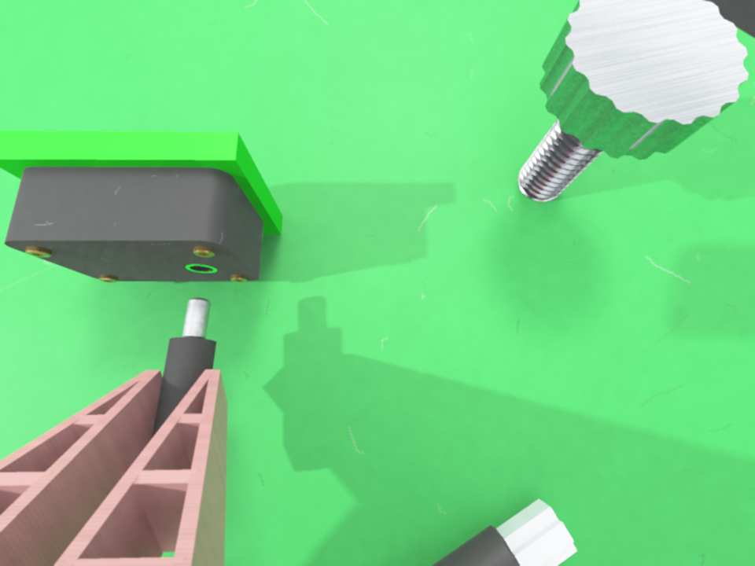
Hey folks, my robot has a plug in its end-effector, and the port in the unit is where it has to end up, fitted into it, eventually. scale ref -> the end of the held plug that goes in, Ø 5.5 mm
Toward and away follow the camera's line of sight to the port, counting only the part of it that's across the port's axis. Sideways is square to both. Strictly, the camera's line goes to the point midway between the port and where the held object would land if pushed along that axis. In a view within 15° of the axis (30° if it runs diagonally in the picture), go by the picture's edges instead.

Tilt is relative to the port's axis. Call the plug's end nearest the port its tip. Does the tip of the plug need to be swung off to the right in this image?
No.

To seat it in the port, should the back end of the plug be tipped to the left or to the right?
right
